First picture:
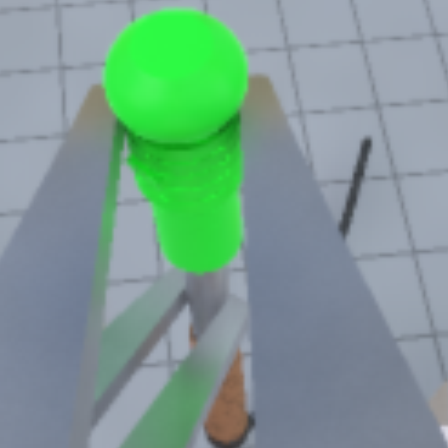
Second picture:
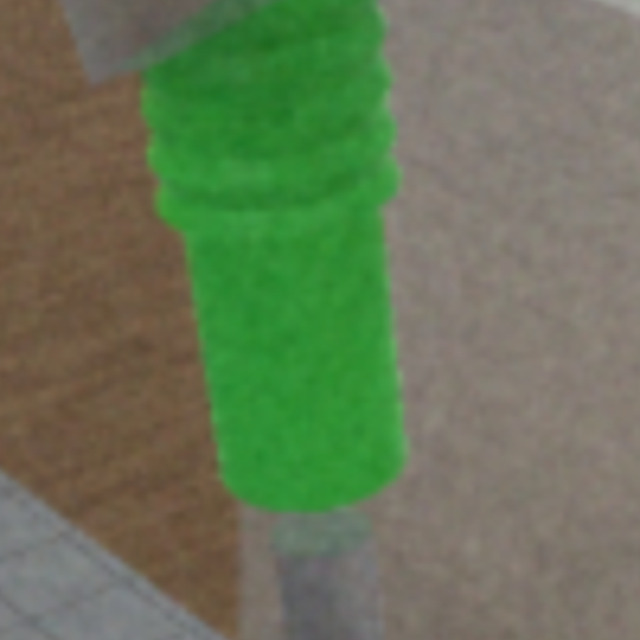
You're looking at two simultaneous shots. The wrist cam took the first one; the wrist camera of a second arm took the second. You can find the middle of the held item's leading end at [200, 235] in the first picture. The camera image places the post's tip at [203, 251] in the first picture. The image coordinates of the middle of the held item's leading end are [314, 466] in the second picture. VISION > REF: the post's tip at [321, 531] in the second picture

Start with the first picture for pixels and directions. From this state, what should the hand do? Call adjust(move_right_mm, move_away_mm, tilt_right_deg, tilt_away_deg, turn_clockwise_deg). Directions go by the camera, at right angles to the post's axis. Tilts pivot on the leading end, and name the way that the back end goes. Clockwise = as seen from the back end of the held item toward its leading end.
adjust(0.0, 0.1, 1, 0, 0)

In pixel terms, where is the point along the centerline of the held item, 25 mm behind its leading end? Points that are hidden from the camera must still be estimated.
[188, 154]

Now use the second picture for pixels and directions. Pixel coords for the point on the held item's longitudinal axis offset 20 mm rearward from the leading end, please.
[282, 220]

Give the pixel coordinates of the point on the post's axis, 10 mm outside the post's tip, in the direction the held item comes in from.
[307, 417]

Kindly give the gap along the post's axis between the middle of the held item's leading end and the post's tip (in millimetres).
5.8

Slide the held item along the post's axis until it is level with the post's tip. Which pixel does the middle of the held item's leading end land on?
[322, 531]

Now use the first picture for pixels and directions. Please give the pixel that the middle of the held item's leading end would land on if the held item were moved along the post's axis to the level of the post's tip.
[203, 251]
